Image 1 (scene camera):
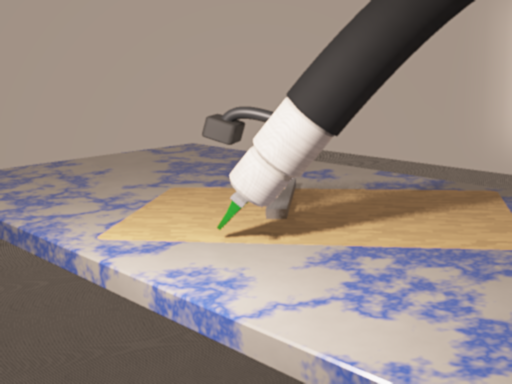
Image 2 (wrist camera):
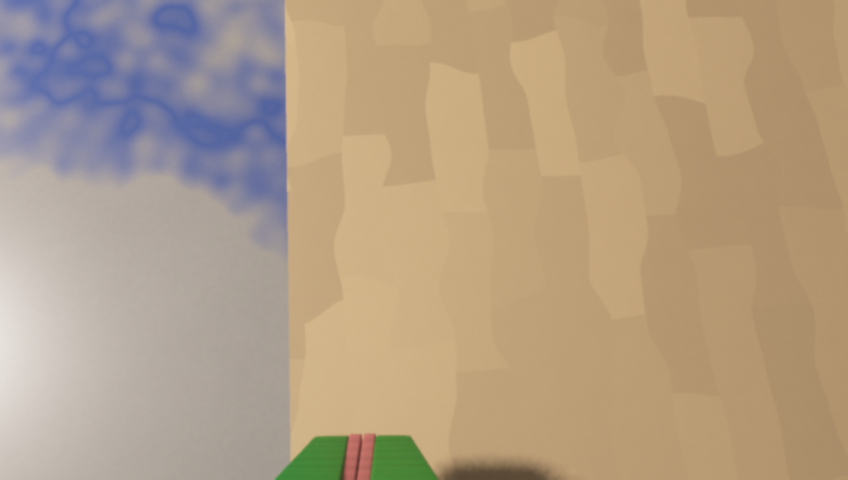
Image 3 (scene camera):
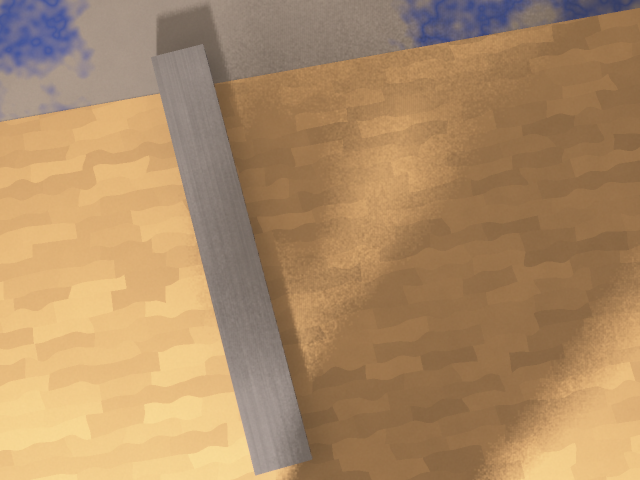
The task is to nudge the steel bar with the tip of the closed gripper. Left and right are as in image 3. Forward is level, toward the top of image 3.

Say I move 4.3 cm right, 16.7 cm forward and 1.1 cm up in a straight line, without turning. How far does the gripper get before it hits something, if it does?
All the way
